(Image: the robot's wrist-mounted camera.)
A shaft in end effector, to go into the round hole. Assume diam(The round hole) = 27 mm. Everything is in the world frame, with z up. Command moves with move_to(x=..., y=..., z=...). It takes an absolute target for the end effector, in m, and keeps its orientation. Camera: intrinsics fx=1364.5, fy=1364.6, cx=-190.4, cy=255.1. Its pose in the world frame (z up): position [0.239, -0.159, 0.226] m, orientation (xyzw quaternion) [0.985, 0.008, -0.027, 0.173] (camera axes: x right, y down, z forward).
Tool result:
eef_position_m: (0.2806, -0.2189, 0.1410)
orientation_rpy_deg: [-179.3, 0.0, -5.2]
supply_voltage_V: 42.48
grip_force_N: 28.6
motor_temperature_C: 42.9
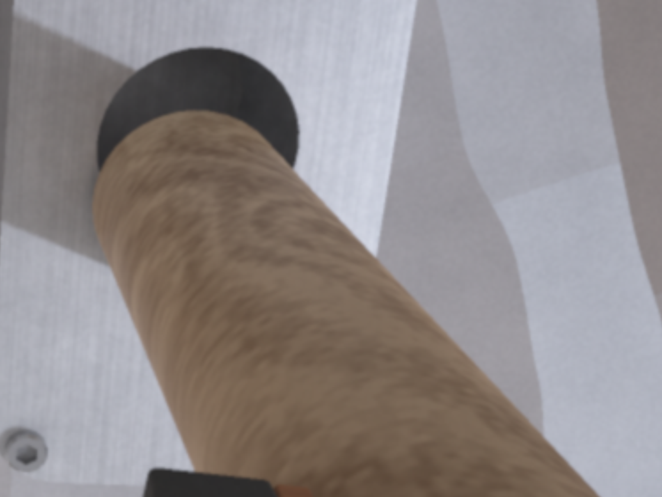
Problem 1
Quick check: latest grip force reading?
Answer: 28.6 N
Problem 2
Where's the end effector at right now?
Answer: (0.2806, -0.2189, 0.1410)
